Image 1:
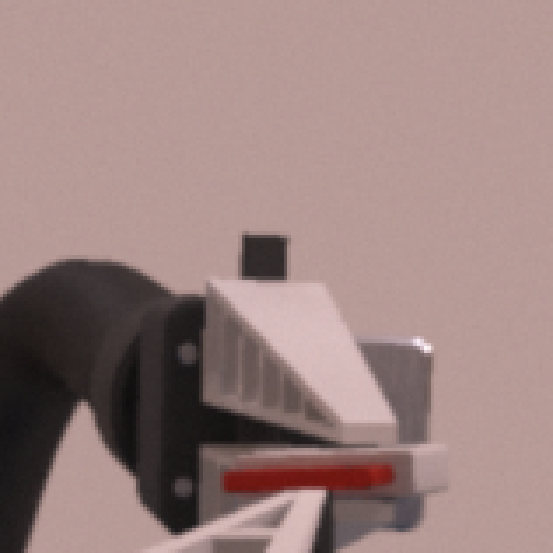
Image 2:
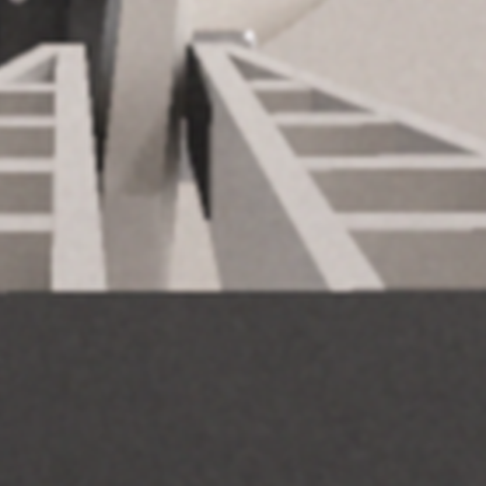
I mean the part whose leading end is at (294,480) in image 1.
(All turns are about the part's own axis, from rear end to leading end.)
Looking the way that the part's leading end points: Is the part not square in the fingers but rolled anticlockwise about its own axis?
no

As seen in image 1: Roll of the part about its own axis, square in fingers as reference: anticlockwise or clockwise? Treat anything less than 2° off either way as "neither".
anticlockwise
